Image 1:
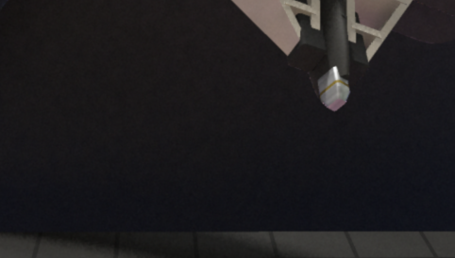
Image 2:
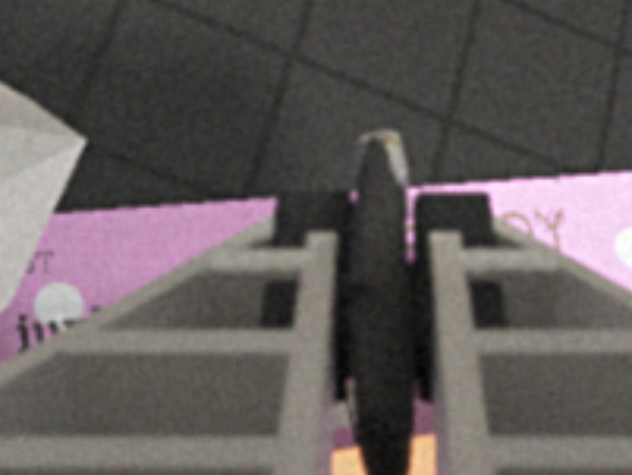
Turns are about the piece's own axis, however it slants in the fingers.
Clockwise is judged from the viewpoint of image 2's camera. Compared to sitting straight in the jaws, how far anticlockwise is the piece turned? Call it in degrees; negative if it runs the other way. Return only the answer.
11.6
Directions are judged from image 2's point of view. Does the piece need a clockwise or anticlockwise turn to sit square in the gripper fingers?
clockwise
